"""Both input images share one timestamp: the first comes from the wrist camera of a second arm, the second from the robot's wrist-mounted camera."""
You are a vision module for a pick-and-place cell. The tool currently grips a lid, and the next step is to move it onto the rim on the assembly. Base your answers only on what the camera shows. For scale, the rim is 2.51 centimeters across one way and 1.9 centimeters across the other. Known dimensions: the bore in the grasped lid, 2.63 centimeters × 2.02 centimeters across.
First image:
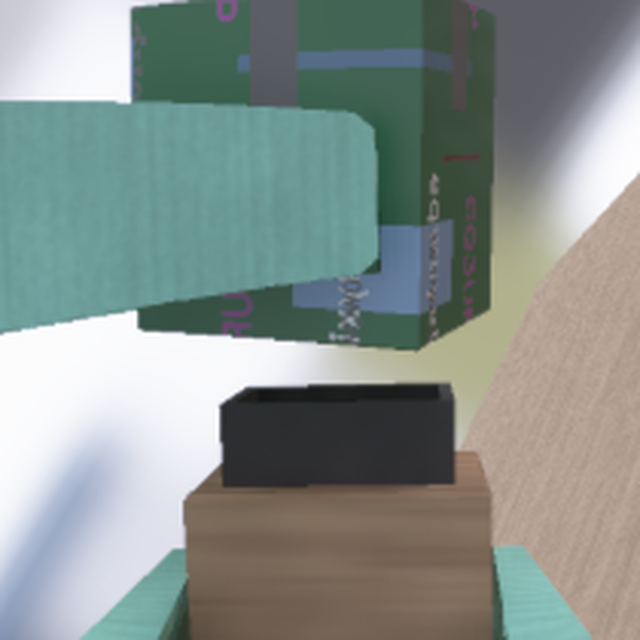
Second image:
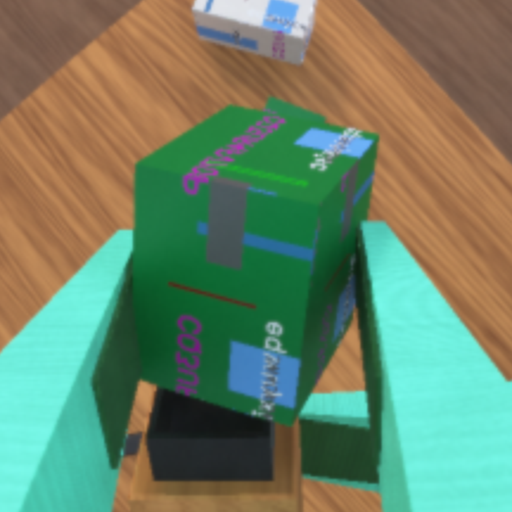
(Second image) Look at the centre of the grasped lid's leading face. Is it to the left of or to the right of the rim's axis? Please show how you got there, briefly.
Leading end at (249, 350), rim at (213, 388)
Gap along the axis ≈ 8.5 mm
Pushed straight on, it lands at (253, 393)
Its miss has a component of 39.0 px to the right
Scale that way ≈ 6.19 px/mm
Offset = 39.0 / 6.19 = 6.3 mm
Final answer: right
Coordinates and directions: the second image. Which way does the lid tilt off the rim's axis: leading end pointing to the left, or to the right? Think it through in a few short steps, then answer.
Leading end at (249, 350)
30 mm back along its center line: (265, 170)
If it were straight, that would be at (235, 171)
The difference has a component of 29.7 px to the right
At about 7.2 px/mm, that's 29.7 / 7.2 = 4.1 mm
Its back end leans asin(4.1 / 30) = 8° that way, so its leading end points to the left
Final answer: left
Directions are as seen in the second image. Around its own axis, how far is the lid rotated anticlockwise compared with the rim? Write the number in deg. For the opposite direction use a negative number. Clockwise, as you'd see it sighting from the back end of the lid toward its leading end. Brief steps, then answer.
Across its leading end, its midline runs from (178, 329) to (325, 371)
Matched to the rim, that would run from (171, 343) to (328, 356)
So it's rolled about 19° clockwise
Final answer: -19
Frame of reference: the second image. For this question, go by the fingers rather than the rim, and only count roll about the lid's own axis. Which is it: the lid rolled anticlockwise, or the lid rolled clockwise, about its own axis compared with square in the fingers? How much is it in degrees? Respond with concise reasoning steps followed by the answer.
Across its leading end, its midline runs from (178, 329) to (325, 371)
Square in the fingers, that would run from (171, 343) to (328, 356)
So it's rolled about 19° clockwise
Final answer: clockwise, 19°
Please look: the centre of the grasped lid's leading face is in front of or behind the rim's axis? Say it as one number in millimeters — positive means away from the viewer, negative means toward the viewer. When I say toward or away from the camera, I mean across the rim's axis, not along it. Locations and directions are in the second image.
-2.4
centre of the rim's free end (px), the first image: (342, 392)
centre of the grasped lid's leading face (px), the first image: (321, 320)
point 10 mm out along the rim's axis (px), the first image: (340, 304)
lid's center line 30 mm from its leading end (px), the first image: (320, 38)
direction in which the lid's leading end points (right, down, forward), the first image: [-0.01, 0.95, 0.33]
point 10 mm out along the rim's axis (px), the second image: (207, 337)
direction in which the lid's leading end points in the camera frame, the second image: [-0.10, 0.92, 0.38]
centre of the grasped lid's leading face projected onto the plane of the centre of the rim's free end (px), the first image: (323, 399)
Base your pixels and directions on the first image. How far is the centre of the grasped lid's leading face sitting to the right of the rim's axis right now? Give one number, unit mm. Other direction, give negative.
-2.2
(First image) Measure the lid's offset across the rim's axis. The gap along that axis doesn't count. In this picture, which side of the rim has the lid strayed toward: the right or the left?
It has strayed toward the left.
